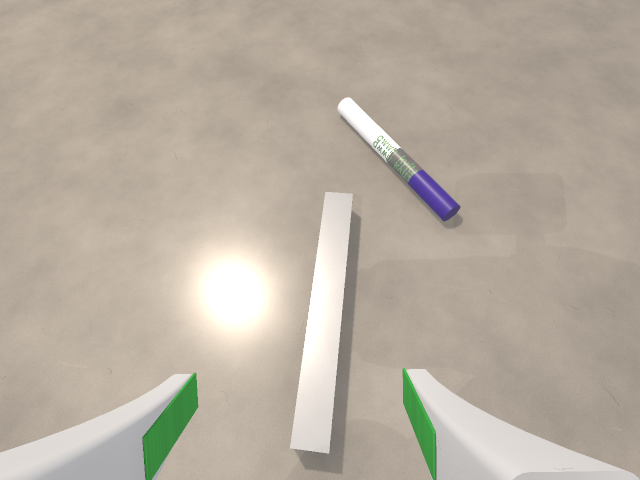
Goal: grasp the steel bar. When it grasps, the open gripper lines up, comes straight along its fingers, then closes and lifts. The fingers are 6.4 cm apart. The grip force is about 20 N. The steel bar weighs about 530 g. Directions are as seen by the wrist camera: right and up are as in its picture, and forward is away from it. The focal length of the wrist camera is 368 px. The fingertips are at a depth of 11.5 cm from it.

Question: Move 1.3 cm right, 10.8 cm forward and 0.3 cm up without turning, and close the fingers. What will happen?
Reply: It's held firmly, and lifts cleanly.
